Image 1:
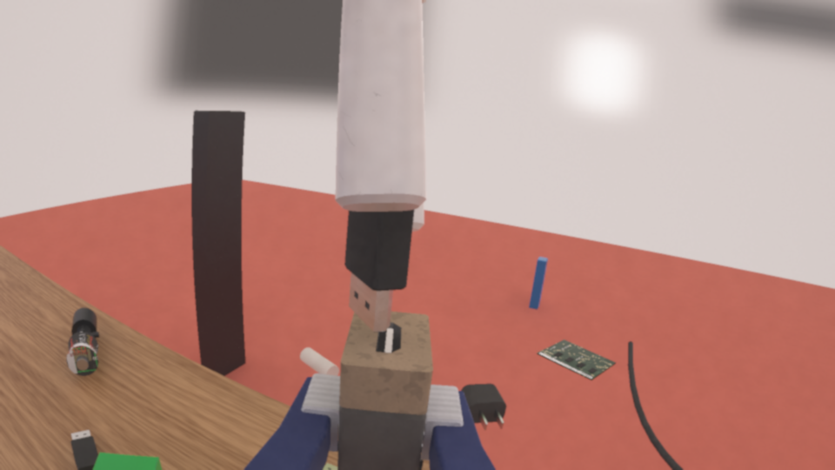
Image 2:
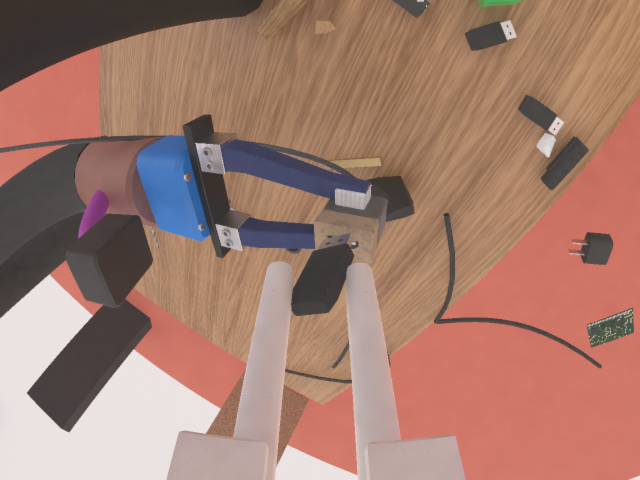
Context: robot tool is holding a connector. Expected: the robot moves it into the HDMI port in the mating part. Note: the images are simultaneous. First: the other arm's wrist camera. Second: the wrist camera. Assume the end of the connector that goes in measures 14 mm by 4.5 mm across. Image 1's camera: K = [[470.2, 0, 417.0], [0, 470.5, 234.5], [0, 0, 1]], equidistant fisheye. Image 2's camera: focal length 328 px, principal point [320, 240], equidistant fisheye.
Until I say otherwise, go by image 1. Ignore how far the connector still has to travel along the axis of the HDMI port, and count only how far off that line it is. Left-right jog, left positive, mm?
-4.4 mm
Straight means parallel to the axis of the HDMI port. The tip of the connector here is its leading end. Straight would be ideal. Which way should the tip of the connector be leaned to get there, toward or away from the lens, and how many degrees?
Away from the lens, 3.0°
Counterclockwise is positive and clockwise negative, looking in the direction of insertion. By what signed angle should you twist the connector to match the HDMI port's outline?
-26.9°
